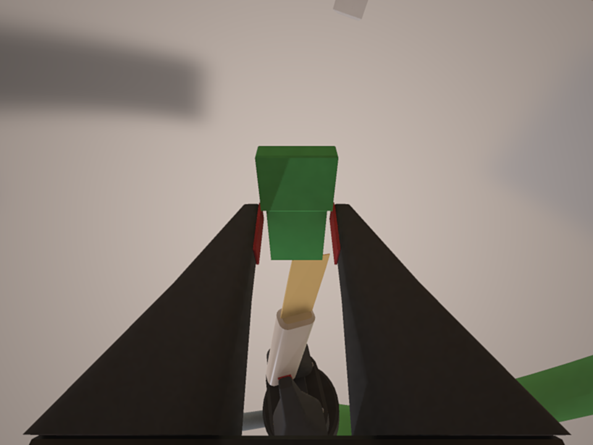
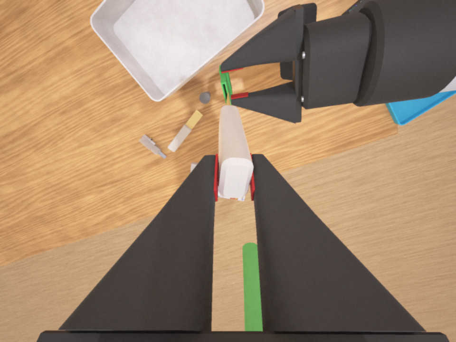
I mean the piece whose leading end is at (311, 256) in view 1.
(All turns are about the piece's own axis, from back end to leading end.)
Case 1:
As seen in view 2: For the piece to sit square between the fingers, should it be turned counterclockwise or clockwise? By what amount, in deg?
9° counterclockwise

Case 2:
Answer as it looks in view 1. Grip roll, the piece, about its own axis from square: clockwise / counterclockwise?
counterclockwise
